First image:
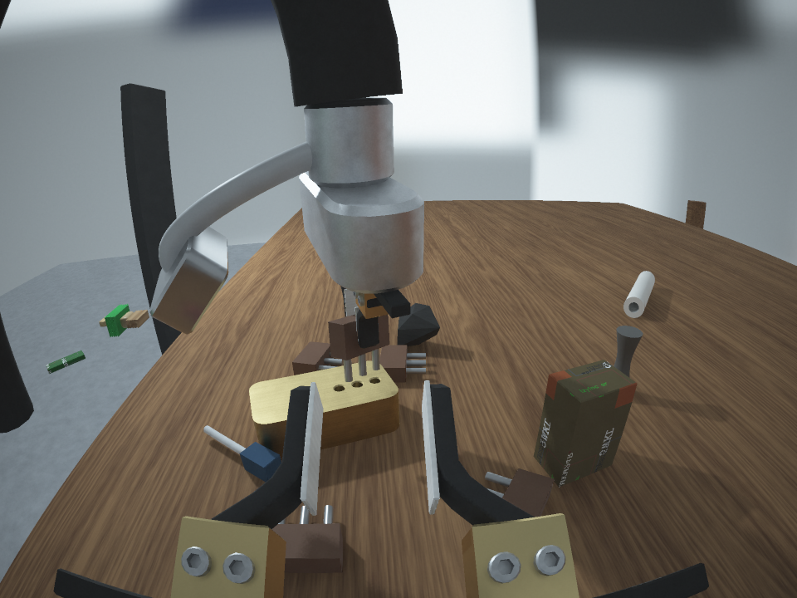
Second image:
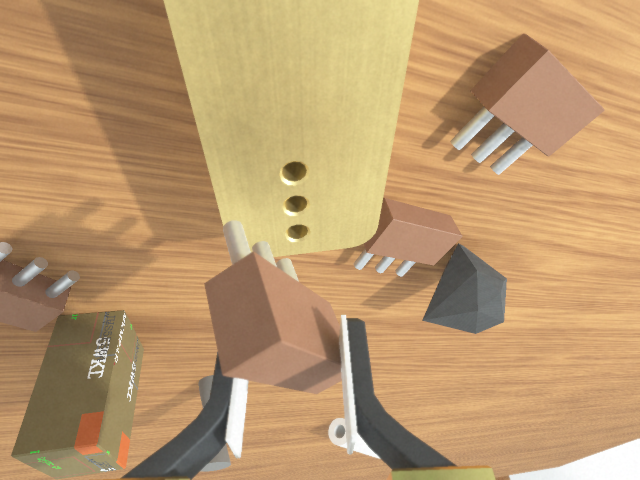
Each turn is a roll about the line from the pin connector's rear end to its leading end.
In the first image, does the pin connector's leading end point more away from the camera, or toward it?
away
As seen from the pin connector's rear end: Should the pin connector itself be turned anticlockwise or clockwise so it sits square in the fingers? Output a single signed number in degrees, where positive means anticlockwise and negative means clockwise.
-29
